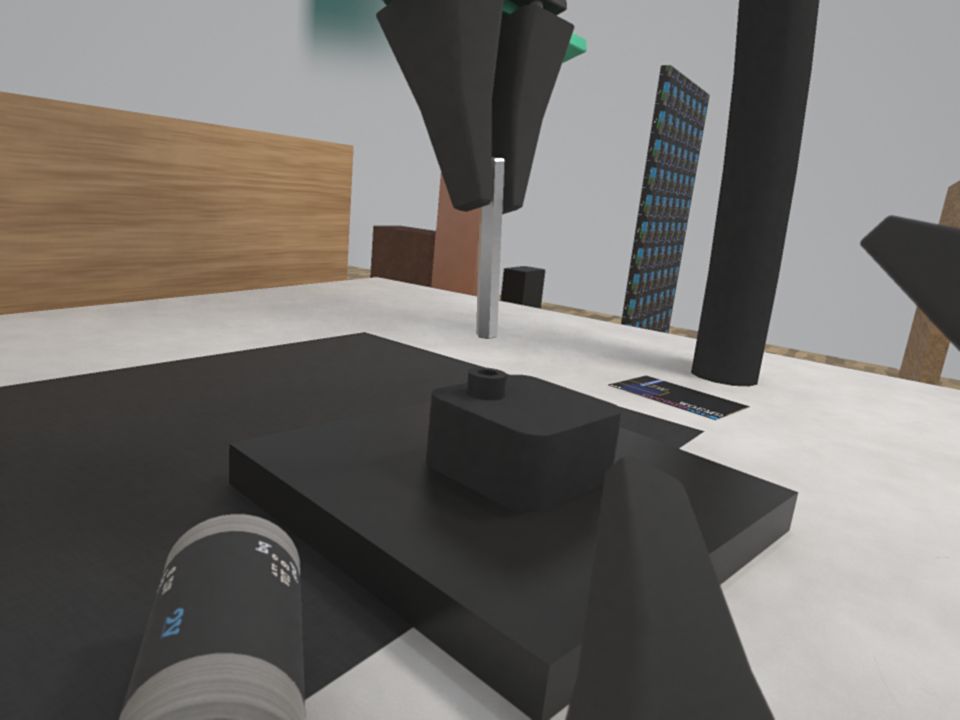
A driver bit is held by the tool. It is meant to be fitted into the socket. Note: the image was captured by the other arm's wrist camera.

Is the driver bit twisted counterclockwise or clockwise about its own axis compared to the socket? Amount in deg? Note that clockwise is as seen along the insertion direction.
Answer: Clockwise, 3°

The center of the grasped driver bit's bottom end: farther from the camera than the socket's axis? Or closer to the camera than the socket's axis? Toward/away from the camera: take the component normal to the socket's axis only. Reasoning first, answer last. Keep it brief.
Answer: Tip at (486, 336), socket at (487, 372)
Gap along the axis ≈ 14.6 mm
Pushed straight in, it lands at (483, 369)
Its miss has a component of 2.8 px farther from the camera
Scale that way ≈ 0.62 px/mm
Offset = 2.8 / 0.62 = 4.5 mm
Answer: Farther

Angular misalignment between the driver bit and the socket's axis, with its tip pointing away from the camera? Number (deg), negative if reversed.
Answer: 6

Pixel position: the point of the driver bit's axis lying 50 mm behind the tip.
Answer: (490, 216)

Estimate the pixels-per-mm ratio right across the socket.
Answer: 2.4

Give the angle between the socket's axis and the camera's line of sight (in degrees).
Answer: 75°

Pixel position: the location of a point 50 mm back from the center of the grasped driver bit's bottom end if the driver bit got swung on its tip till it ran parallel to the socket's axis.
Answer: (499, 215)

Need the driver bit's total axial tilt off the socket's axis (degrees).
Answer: 7°
